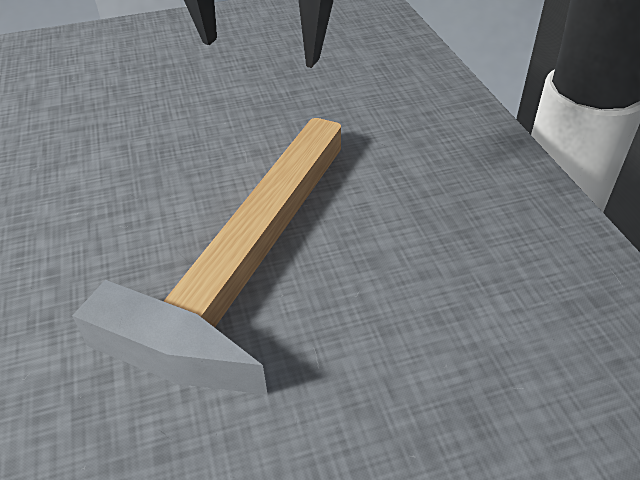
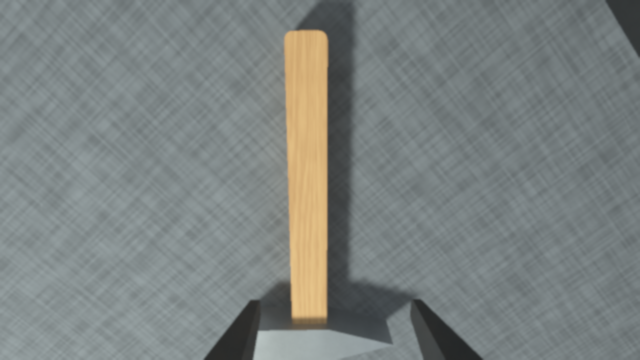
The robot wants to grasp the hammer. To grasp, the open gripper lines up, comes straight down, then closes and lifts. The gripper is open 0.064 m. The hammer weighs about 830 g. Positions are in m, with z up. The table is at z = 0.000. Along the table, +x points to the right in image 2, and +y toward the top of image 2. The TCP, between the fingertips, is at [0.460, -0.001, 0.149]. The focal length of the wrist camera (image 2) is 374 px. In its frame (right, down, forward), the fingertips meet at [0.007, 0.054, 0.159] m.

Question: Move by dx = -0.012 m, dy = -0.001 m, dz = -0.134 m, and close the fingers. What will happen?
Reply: It swings in the fingers, since they grip too far from its center of mass.

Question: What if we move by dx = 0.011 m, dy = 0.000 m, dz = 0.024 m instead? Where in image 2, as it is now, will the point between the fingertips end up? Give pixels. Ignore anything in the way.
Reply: [369, 346]

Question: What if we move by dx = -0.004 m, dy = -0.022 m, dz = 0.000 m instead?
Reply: [325, 349]
